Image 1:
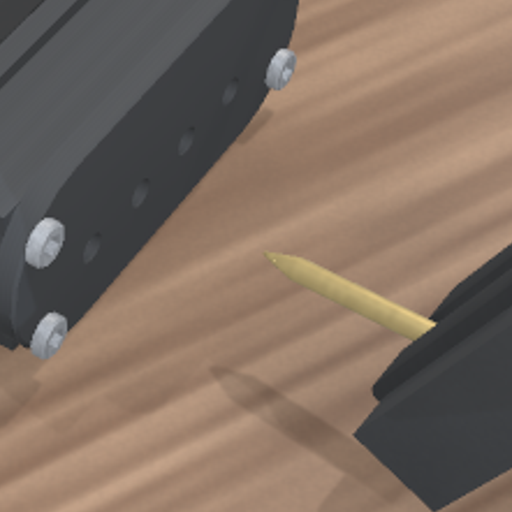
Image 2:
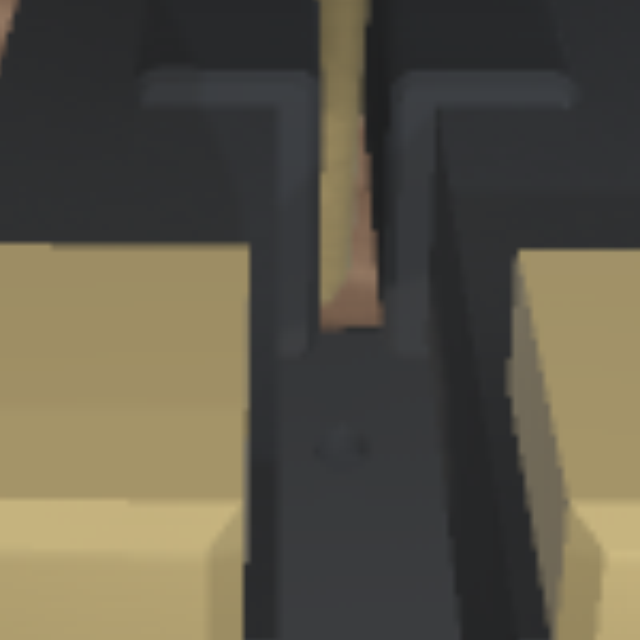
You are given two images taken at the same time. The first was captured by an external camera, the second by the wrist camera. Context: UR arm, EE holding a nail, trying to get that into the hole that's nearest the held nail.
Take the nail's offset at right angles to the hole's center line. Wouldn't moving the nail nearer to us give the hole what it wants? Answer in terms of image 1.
Yes
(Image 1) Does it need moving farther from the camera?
No.
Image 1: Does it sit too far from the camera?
Yes.
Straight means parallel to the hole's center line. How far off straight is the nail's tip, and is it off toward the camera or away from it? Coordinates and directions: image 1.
5°, away from the camera
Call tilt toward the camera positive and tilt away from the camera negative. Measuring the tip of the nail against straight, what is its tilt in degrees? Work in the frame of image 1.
-5°
